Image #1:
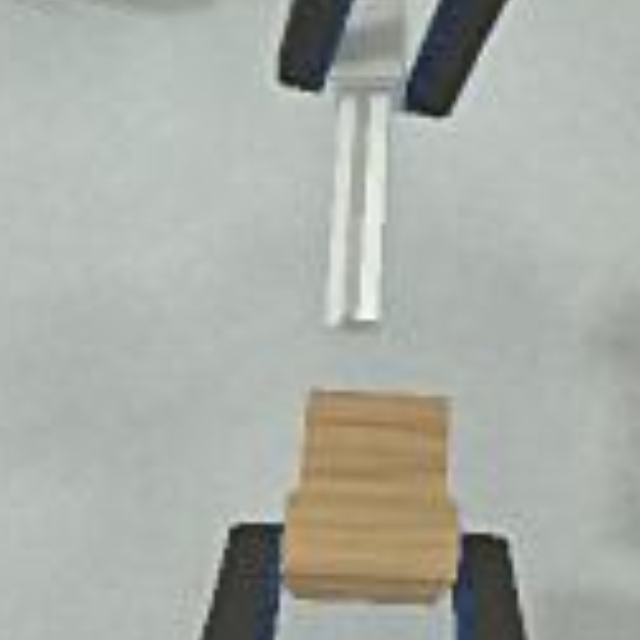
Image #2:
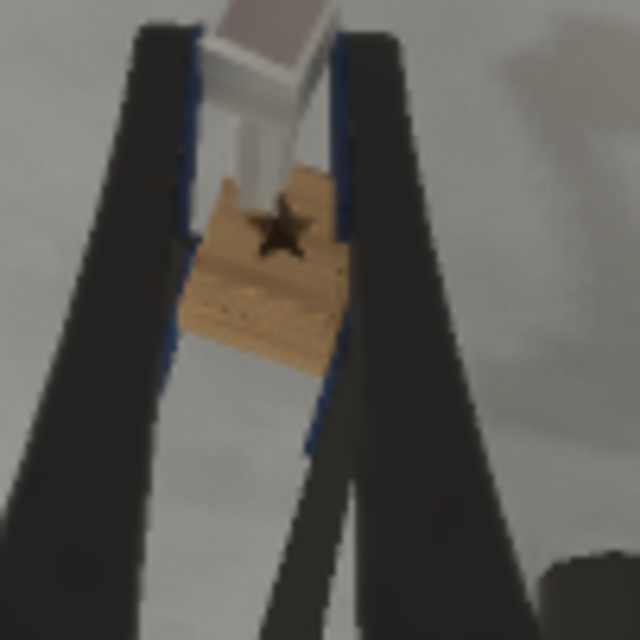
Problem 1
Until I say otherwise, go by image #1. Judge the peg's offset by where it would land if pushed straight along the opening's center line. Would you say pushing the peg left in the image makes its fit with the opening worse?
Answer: Yes
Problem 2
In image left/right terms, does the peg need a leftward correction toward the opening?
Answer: No
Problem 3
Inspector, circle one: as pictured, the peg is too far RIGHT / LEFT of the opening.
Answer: Left
